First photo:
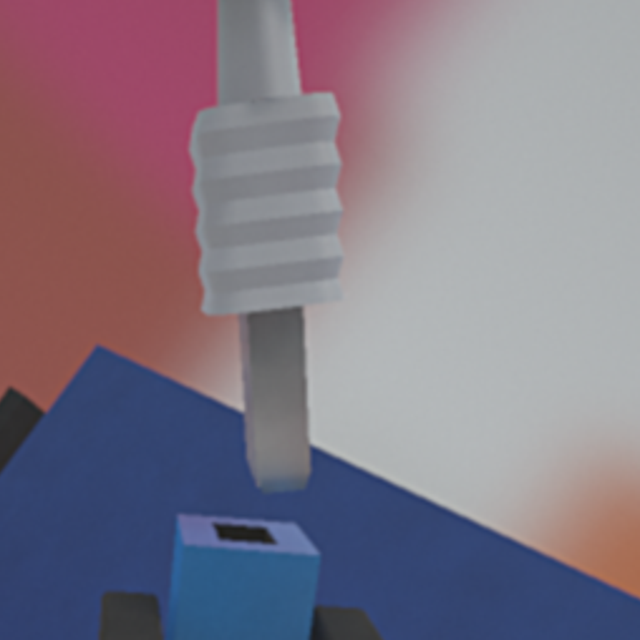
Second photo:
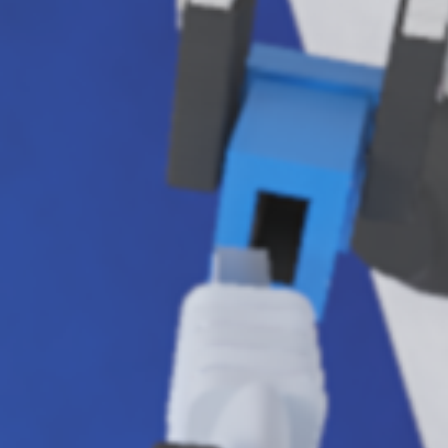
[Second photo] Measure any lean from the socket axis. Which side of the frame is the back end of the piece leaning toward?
Right
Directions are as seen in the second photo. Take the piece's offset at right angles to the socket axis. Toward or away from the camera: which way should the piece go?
Toward the camera
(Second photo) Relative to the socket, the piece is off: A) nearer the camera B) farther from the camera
B
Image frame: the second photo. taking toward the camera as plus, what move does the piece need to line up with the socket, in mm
+4 mm
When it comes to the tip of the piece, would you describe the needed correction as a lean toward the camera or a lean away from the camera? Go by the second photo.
Toward
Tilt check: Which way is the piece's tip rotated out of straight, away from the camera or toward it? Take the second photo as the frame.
The tip is rotated 4° away from the camera.
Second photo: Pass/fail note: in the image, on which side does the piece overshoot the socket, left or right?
Left
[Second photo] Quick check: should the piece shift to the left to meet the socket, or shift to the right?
It should shift to the right.
